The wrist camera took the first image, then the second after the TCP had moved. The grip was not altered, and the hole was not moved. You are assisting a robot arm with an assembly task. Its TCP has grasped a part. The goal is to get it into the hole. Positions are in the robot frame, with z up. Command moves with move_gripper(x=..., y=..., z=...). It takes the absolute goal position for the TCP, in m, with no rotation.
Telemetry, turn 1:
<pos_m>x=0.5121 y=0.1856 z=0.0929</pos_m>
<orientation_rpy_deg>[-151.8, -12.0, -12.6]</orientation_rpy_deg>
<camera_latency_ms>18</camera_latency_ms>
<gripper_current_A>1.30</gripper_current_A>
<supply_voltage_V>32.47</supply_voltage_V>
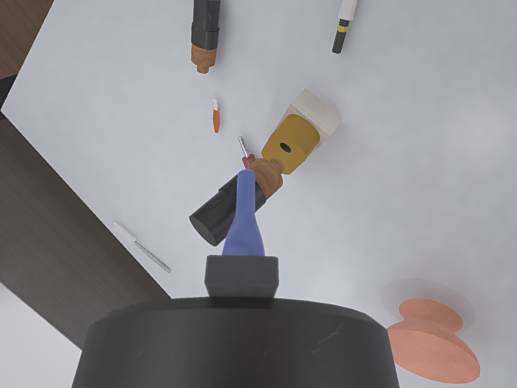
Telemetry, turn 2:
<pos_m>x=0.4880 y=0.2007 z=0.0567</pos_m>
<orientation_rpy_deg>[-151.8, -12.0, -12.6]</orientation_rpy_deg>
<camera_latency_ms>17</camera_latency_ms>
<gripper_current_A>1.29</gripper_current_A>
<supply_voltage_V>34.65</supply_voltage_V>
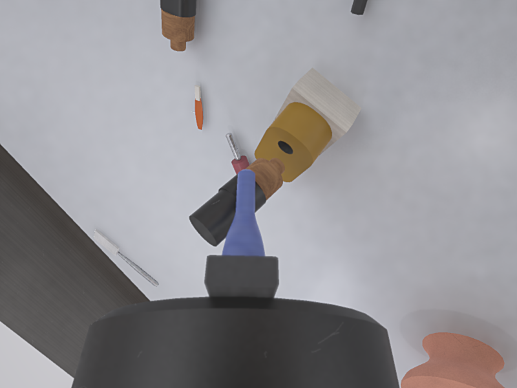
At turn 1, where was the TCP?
x=0.5121 y=0.1856 z=0.0929
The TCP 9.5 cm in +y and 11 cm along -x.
move_gripper(x=0.3780, y=0.2957, z=0.0567)
